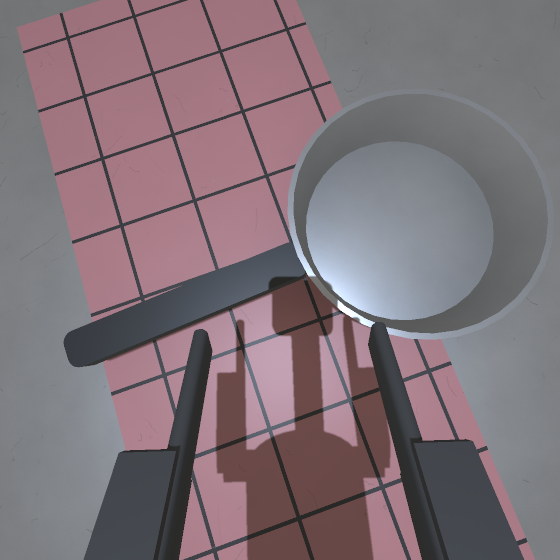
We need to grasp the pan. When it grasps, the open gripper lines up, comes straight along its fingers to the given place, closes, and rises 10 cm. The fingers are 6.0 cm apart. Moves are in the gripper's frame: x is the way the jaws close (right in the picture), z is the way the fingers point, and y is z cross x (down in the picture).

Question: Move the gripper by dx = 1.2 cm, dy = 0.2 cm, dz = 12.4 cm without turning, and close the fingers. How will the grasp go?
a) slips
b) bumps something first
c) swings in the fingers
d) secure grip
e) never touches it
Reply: c

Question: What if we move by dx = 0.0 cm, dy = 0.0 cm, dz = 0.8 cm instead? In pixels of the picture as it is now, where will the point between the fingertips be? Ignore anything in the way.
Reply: [288, 320]

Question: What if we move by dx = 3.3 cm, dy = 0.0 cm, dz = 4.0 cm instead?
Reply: [357, 267]

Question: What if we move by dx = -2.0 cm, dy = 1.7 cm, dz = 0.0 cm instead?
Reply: [242, 365]

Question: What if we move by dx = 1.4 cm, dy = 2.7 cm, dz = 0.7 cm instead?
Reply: [322, 361]

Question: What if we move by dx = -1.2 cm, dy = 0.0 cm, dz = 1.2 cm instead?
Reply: [259, 313]

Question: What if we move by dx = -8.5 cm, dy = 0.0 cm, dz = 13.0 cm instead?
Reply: [155, 191]

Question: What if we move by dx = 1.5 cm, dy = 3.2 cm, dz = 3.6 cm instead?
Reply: [317, 322]

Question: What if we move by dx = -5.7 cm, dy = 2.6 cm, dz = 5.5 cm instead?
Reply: [183, 295]
